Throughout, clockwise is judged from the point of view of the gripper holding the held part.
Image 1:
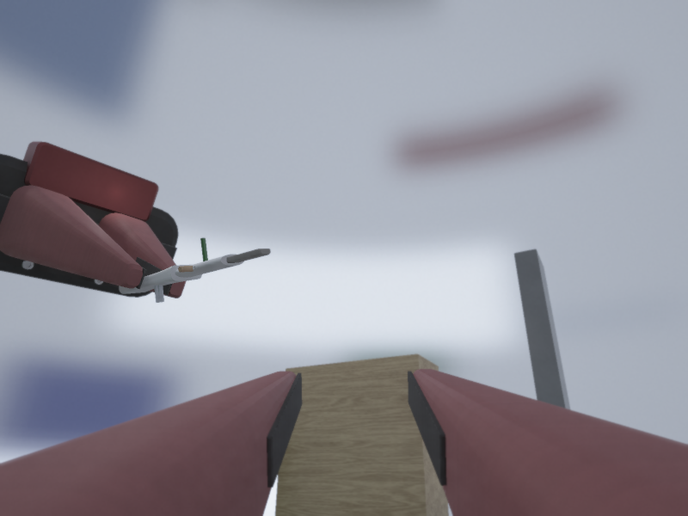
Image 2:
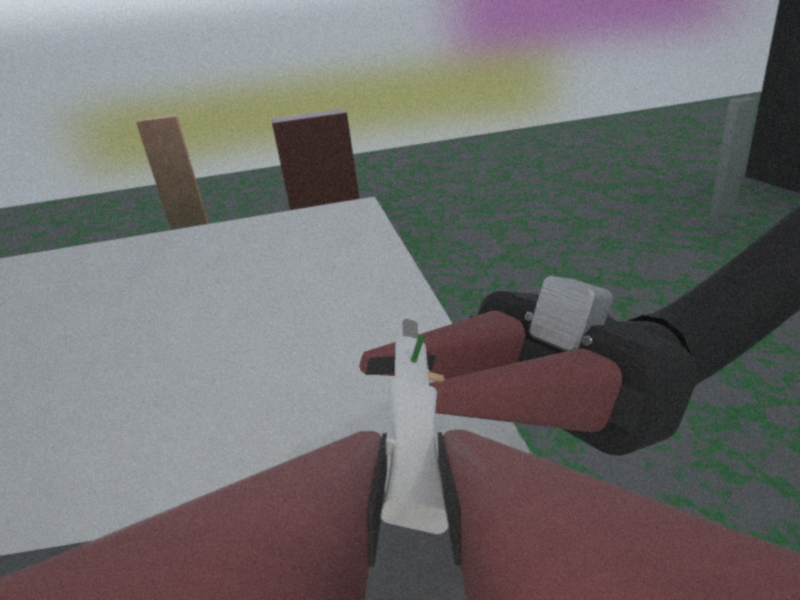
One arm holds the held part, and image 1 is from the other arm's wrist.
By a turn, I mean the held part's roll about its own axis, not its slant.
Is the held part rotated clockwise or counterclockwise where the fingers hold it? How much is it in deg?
clockwise, 17°
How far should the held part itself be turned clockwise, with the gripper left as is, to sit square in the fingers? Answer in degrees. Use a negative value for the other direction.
-17
